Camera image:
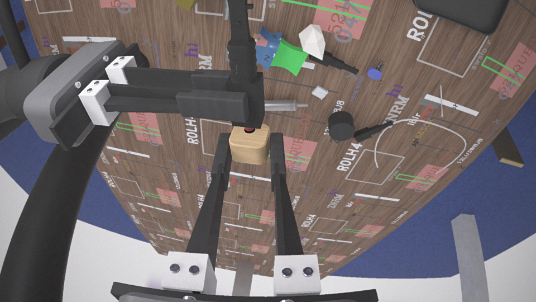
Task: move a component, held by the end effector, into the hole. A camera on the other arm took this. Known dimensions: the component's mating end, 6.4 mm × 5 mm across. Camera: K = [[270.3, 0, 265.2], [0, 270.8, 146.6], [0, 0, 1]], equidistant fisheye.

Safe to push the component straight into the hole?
Yes. It's lined up and straight, so push it straight in.
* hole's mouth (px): (249, 129)
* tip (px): (249, 127)
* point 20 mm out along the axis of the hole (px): (247, 104)
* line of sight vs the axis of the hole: 47°
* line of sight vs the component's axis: 48°
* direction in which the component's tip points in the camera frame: [0.03, 0.68, 0.73]
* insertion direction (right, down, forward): [0.03, 0.68, 0.73]
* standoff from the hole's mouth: 1.6 mm
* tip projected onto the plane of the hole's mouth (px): (249, 129)
